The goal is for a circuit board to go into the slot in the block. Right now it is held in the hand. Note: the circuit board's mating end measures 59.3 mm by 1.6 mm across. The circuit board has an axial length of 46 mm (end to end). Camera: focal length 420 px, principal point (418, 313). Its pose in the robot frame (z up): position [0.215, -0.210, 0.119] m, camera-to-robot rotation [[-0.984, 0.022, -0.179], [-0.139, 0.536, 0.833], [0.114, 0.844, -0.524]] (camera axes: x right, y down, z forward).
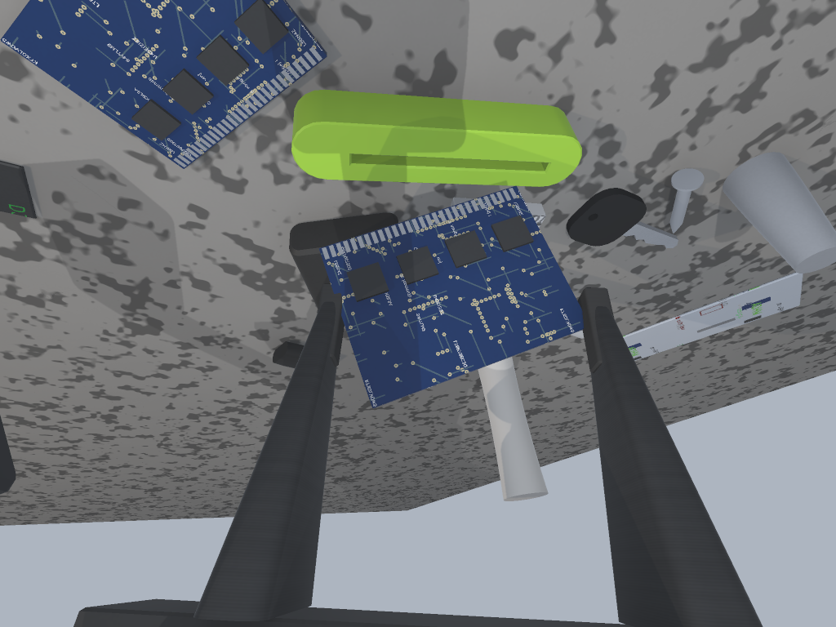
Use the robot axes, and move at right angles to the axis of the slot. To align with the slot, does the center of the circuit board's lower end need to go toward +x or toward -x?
-x

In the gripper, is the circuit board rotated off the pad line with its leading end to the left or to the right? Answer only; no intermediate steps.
Left

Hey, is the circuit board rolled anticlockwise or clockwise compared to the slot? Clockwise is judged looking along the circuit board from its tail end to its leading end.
Anticlockwise

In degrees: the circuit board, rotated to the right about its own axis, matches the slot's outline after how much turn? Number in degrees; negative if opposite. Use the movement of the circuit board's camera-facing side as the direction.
+10.2

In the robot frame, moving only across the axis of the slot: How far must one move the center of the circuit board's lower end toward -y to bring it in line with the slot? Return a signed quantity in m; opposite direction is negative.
+0.0043

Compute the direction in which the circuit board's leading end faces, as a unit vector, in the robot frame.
[0.27, -0.18, -0.95]

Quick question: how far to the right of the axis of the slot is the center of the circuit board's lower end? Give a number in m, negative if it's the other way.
-0.0124

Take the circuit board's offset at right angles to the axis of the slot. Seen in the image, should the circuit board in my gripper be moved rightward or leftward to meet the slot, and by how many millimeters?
Rightward, 12.4 mm

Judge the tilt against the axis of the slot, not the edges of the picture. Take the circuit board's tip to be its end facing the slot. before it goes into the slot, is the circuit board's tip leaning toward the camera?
yes

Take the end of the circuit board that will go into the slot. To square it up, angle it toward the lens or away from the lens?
Away from the lens

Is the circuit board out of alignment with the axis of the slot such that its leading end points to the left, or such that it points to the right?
Left

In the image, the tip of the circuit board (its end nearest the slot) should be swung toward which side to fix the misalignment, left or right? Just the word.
right

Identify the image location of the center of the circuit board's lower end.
(420, 217)

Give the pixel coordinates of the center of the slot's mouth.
(453, 164)

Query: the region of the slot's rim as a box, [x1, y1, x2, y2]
[351, 155, 549, 172]

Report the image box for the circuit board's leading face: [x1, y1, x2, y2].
[322, 186, 513, 249]

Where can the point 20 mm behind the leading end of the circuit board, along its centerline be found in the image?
(446, 278)

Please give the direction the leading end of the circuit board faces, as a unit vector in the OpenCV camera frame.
[-0.35, -0.89, 0.30]

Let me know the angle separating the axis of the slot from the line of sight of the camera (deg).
40.1

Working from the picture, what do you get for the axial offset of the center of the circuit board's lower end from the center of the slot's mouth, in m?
0.0180

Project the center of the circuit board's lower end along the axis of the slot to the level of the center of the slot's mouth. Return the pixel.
(413, 174)
